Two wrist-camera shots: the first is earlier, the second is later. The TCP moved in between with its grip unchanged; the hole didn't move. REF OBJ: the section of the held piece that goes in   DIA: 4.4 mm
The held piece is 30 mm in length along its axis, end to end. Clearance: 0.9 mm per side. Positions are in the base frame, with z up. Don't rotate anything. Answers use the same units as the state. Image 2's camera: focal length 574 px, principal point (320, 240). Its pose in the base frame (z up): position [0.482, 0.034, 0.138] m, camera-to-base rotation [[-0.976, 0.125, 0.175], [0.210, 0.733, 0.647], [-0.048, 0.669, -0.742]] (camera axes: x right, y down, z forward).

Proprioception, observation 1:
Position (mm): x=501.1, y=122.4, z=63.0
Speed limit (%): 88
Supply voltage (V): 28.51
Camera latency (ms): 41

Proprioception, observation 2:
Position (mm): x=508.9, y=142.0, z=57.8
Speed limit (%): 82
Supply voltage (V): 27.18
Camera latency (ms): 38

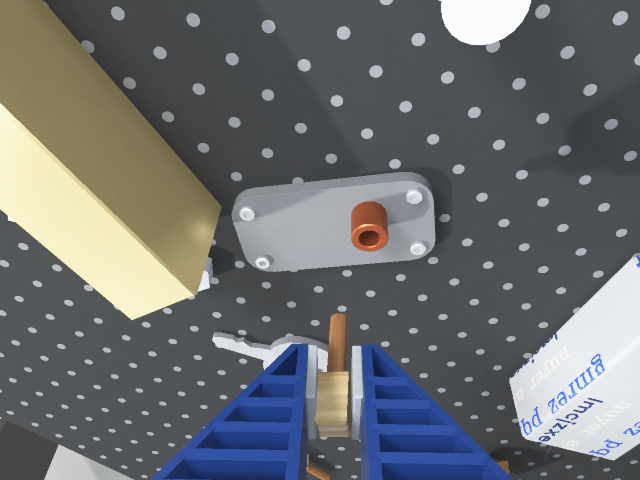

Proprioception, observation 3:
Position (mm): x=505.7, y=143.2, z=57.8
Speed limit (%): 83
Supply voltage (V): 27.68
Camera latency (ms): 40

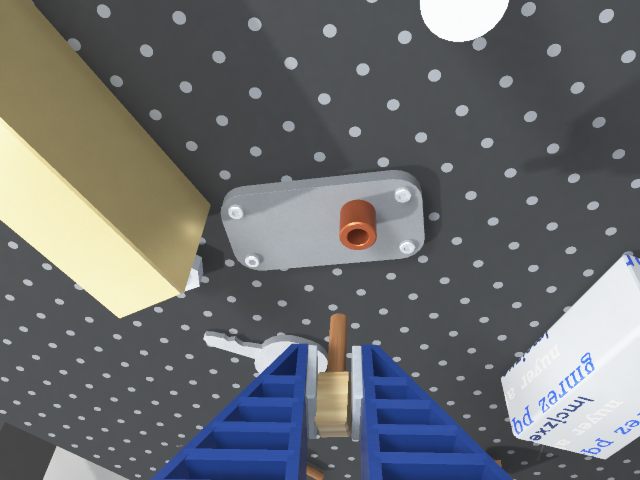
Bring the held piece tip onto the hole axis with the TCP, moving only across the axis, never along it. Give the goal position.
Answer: x=500.7, y=141.9, z=57.8

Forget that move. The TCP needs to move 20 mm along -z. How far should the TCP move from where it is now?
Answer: x=0.0, y=0.0, z=-20.0
